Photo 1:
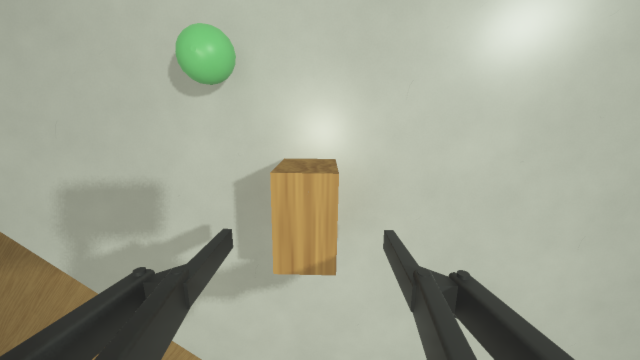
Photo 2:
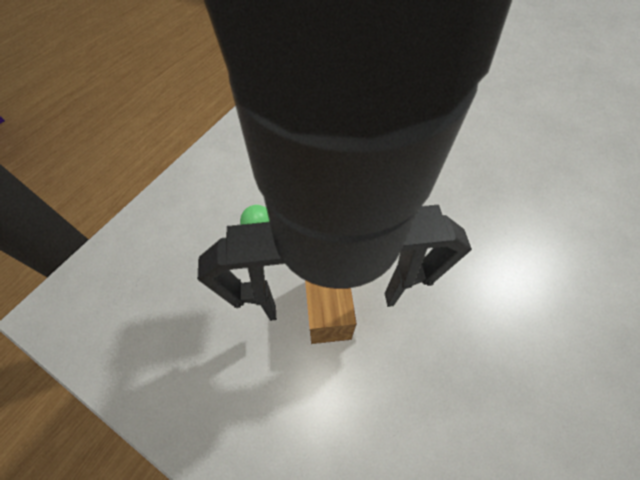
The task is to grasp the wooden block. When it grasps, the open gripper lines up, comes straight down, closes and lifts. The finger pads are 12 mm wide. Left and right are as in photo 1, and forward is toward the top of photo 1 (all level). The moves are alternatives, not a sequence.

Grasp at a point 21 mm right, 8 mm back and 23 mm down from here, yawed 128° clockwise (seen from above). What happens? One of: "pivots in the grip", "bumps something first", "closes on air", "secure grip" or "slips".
slips

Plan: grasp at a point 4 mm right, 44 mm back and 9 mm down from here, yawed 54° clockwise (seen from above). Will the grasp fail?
Yes

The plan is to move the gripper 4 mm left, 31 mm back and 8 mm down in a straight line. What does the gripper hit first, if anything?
Nothing
